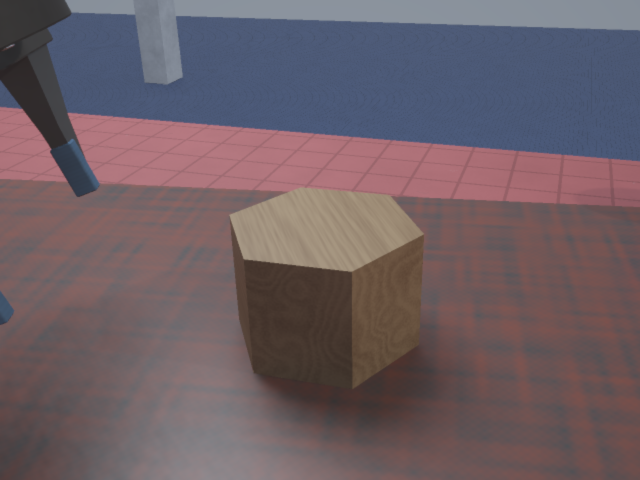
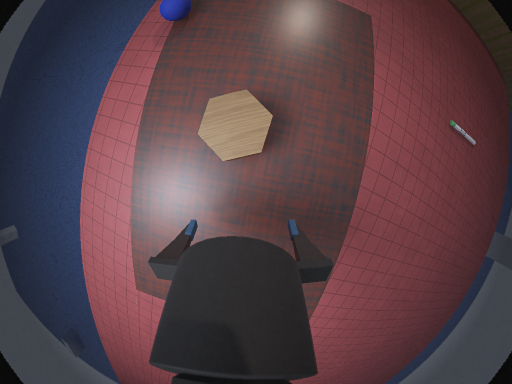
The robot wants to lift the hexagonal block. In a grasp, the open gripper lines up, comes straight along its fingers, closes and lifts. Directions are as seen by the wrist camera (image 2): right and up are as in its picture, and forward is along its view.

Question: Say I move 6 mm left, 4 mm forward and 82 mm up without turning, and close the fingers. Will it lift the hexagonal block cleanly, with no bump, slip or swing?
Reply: Yes

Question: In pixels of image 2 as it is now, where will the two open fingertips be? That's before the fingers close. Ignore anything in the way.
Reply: [193, 128] and [279, 126]

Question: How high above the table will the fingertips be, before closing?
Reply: 19 mm

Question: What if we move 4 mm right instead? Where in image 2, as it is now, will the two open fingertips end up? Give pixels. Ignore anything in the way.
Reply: [201, 223] and [292, 222]
